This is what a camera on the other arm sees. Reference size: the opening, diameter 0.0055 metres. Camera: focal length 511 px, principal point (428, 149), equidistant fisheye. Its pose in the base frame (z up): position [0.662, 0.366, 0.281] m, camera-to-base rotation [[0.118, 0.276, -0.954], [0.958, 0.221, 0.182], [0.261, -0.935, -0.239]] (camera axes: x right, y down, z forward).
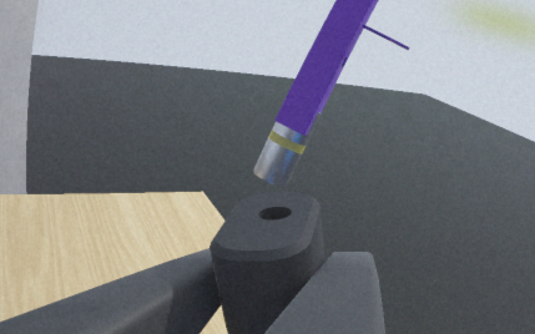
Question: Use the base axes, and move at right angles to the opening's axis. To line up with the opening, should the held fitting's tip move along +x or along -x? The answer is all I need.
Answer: -x
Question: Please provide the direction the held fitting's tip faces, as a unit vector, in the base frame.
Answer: [0.19, -0.23, -0.95]
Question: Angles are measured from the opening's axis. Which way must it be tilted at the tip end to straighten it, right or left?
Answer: right
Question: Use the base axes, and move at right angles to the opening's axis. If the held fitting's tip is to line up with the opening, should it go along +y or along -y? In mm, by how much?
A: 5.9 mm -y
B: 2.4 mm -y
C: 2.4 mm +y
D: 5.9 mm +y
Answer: B
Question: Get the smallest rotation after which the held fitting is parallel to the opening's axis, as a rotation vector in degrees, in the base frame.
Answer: [28, 11, 3]
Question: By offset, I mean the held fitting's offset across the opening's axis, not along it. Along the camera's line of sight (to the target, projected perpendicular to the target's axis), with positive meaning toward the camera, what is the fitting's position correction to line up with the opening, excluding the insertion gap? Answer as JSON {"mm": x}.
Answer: {"mm": -13.2}
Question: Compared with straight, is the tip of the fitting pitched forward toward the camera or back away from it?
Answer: The tip is pitched forward toward the camera.
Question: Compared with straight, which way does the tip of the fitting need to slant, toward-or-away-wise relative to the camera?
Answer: Away from the camera
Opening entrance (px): (275, 213)
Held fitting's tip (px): (269, 179)
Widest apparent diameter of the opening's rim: 34 px
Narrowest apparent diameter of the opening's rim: 13 px
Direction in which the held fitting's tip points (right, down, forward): [-0.45, 0.90, 0.00]
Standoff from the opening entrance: 10.1 mm
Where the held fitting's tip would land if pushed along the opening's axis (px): (278, 250)
